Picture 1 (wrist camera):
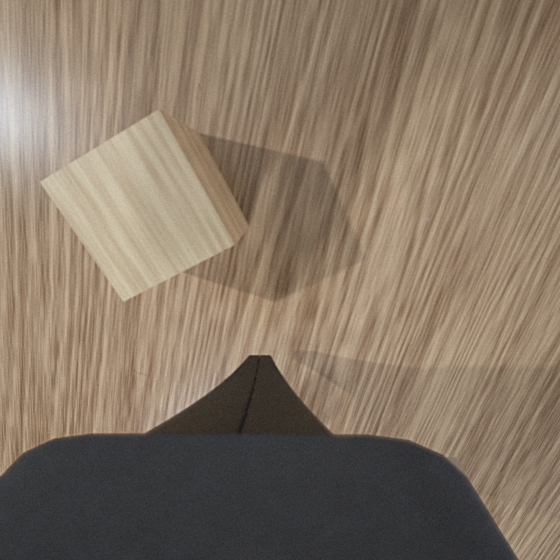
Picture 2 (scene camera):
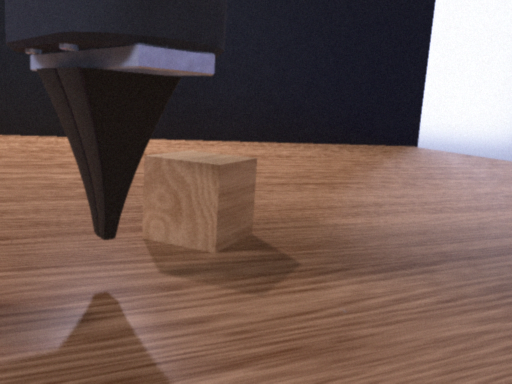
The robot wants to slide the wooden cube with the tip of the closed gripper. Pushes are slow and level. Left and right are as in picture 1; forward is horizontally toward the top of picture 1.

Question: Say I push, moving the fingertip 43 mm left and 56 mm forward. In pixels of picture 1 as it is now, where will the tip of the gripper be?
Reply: (134, 217)

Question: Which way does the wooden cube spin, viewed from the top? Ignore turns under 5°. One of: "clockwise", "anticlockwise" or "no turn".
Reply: clockwise
